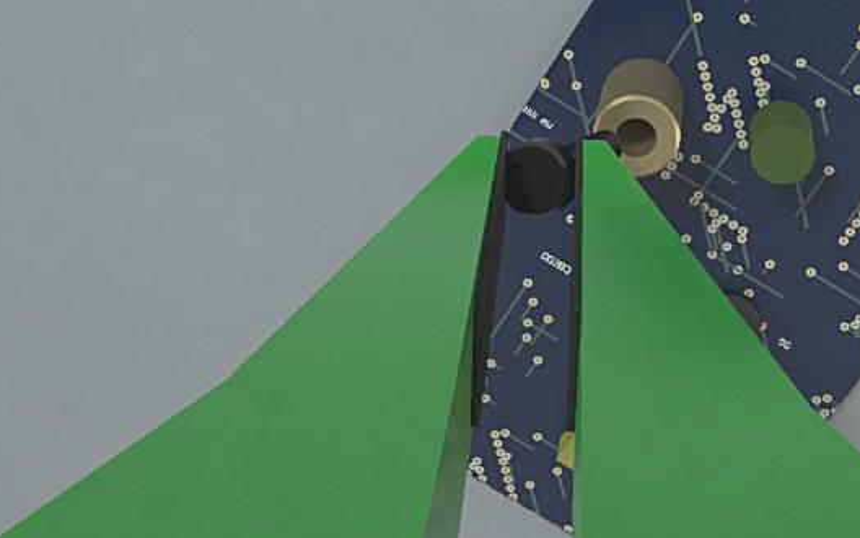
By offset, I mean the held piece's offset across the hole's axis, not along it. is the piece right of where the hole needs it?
no
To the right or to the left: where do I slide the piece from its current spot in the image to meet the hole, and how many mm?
To the right, 3.0 mm
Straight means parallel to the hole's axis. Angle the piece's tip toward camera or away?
toward
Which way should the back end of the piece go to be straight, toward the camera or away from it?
Away from the camera, by 8°.
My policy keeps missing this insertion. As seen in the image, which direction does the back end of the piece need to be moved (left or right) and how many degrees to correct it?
Right, 17 degrees
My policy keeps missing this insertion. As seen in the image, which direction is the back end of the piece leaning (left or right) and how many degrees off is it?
Left, 17 degrees
